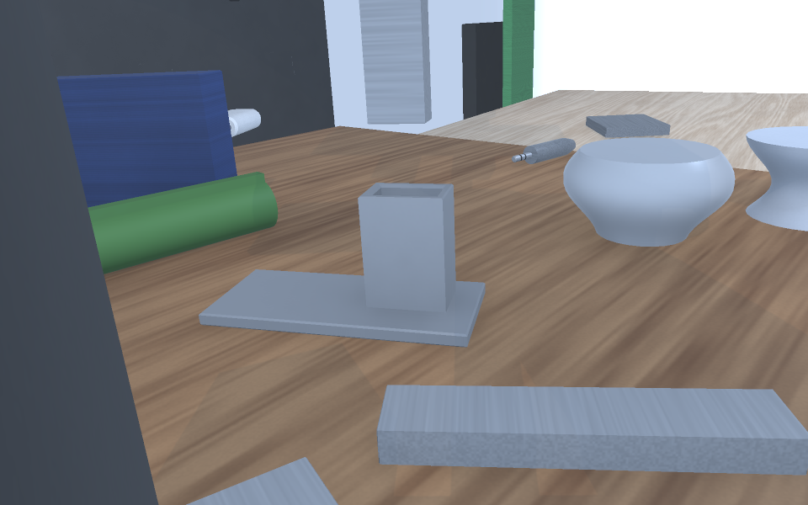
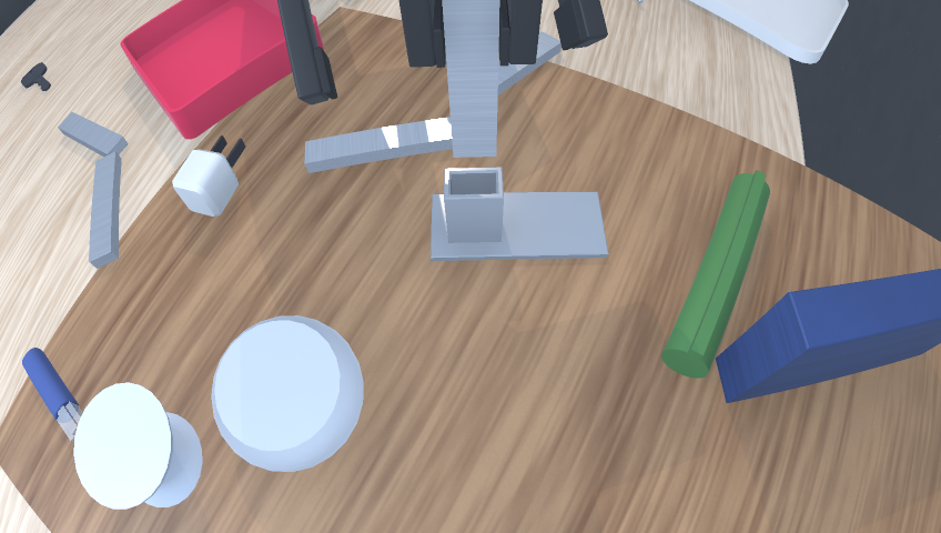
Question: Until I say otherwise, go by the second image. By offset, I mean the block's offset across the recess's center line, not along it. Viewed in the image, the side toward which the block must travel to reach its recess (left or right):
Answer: Left
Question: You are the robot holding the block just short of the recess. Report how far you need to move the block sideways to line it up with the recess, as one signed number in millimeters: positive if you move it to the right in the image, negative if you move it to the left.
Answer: -0.7 mm
